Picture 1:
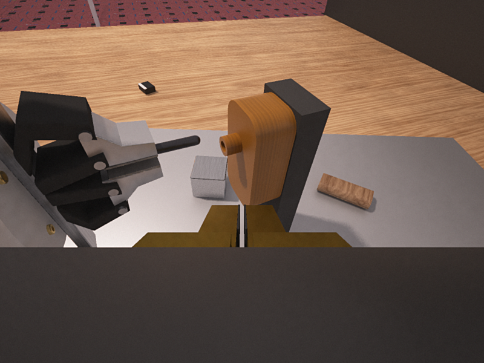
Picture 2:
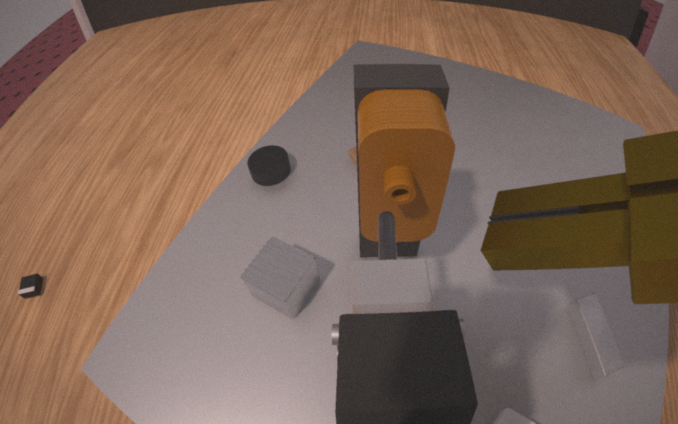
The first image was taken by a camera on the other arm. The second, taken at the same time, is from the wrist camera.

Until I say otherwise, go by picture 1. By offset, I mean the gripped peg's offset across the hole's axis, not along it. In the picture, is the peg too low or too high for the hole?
It's too high in the picture.
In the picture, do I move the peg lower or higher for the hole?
Move it lower in the picture.
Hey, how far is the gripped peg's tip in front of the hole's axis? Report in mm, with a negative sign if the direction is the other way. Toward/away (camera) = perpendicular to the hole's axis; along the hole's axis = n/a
-2.0
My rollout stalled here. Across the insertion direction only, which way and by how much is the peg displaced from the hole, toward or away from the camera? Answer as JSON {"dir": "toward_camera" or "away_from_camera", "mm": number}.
{"dir": "away_from_camera", "mm": 2.0}
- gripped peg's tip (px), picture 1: [200, 139]
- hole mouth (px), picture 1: [223, 146]
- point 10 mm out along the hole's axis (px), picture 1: [206, 151]
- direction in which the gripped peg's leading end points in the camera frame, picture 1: [0.91, -0.27, 0.32]
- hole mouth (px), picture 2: [400, 195]
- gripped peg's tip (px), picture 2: [386, 213]
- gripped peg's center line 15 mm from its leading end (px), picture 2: [387, 251]
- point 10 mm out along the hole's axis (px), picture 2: [402, 217]
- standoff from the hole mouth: 11.1 mm
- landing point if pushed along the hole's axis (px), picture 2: [384, 187]
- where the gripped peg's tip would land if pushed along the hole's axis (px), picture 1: [218, 134]
